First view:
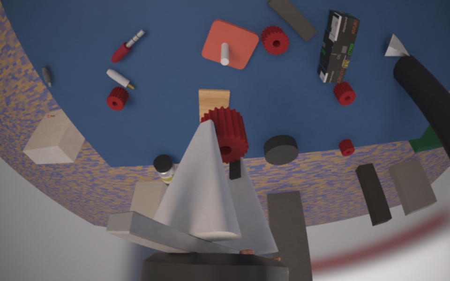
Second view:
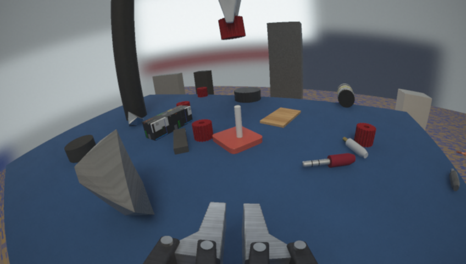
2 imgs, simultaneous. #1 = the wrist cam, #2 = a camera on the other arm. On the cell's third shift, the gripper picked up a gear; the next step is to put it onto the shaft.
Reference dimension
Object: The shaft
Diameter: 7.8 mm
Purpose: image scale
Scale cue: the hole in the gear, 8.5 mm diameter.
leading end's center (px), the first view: [221, 122]
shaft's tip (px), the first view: [224, 62]
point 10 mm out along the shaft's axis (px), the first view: [224, 67]
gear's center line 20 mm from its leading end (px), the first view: [224, 146]
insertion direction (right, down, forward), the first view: [0.00, -0.77, 0.64]
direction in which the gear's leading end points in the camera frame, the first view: [-0.09, -0.76, 0.64]
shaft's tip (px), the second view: [237, 106]
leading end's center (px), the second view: [233, 37]
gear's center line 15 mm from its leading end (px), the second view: [231, 25]
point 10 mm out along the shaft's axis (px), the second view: [236, 98]
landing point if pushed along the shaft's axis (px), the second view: [239, 106]
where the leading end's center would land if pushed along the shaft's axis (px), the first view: [222, 63]
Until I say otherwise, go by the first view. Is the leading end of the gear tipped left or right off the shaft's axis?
left
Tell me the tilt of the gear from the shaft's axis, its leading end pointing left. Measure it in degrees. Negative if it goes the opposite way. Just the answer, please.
5
